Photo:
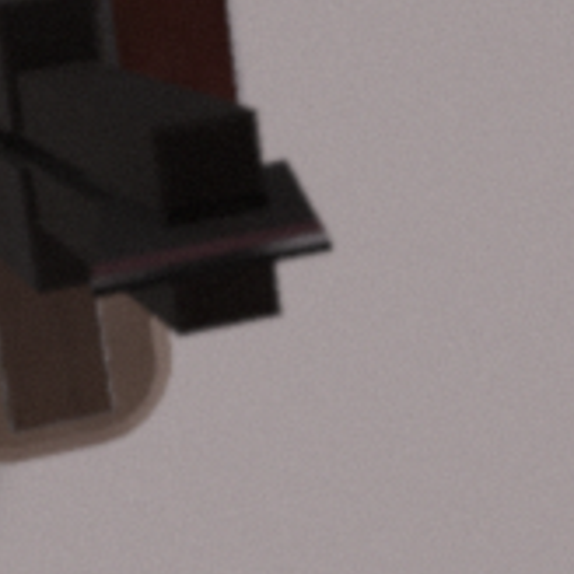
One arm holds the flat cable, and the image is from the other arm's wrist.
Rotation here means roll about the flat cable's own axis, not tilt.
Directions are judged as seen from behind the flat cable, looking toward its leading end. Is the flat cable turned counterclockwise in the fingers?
no
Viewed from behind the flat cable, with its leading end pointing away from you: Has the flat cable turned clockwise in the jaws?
yes
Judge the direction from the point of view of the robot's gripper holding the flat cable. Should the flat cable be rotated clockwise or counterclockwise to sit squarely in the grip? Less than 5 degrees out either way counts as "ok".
ok
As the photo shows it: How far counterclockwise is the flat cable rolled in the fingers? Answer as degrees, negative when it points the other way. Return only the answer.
+4
